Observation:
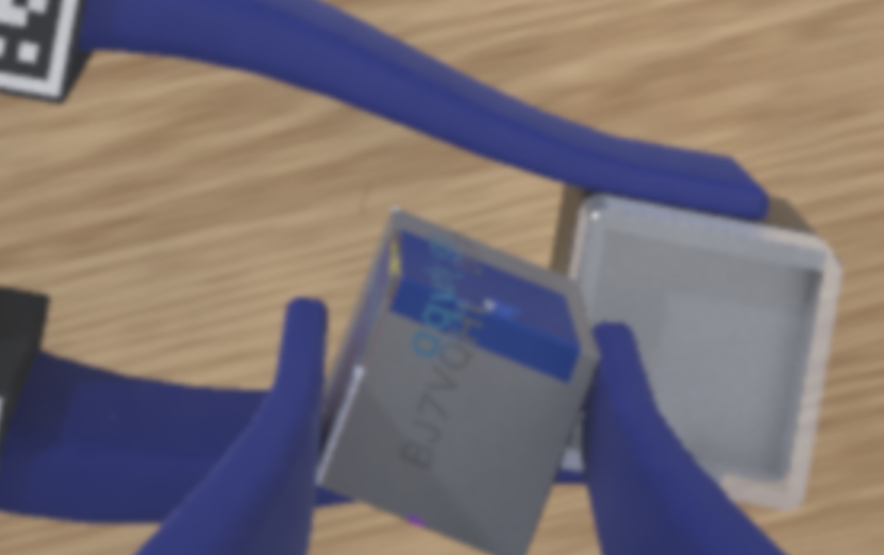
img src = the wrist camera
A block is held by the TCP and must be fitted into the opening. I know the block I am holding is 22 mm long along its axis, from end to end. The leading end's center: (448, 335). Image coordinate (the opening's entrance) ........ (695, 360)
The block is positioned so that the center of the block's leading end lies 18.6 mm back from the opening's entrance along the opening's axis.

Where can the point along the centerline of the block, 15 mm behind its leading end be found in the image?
(454, 390)
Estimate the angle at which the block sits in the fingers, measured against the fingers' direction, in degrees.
4.3
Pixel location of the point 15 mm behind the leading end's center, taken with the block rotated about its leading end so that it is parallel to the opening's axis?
(455, 390)
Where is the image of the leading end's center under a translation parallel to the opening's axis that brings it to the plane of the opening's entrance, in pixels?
(442, 278)
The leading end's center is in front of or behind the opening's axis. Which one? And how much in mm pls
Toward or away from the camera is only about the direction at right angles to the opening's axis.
18.3 mm in front
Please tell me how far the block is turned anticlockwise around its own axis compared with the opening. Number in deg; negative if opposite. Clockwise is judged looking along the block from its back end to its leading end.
-10.8
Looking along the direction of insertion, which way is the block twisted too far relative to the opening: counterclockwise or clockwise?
clockwise
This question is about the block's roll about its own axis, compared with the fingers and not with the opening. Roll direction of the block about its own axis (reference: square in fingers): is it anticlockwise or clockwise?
clockwise
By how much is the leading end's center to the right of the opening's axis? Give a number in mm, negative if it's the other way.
-26.2
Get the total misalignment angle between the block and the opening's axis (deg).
0.5
